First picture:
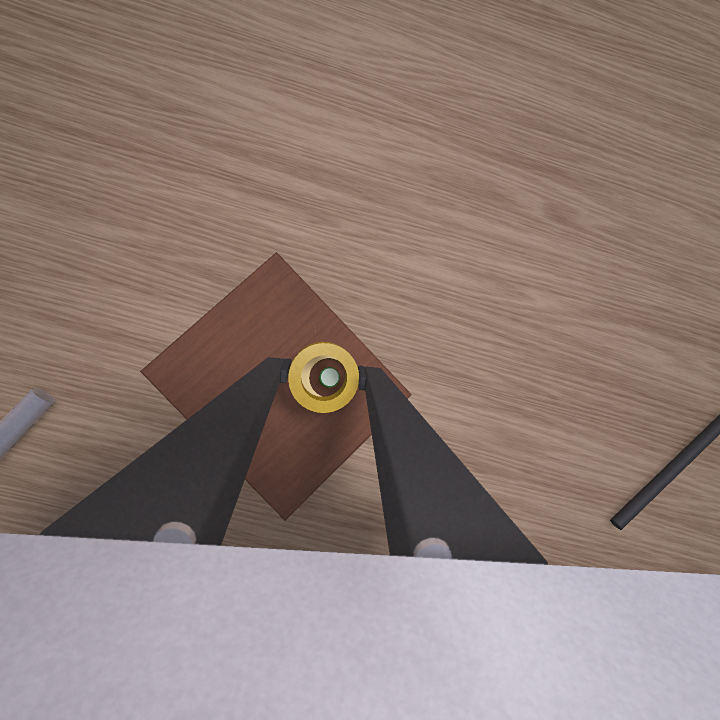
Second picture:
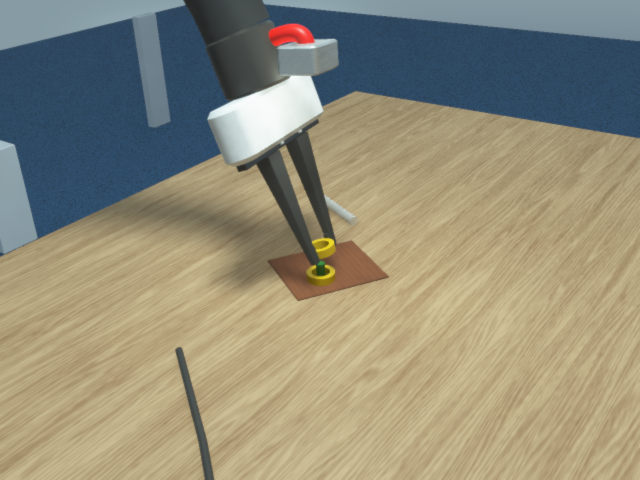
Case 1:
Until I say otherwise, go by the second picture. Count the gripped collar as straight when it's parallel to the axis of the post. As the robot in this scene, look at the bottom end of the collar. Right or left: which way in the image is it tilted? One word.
right
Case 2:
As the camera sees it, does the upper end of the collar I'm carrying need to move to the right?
Yes
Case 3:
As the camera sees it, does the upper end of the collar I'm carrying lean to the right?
No
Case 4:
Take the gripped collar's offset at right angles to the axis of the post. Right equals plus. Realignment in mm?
-2 mm
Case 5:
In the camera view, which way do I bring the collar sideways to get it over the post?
To the left
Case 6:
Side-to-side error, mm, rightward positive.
2 mm
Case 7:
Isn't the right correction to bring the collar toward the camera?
Yes
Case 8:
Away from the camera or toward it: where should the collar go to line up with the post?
Toward it
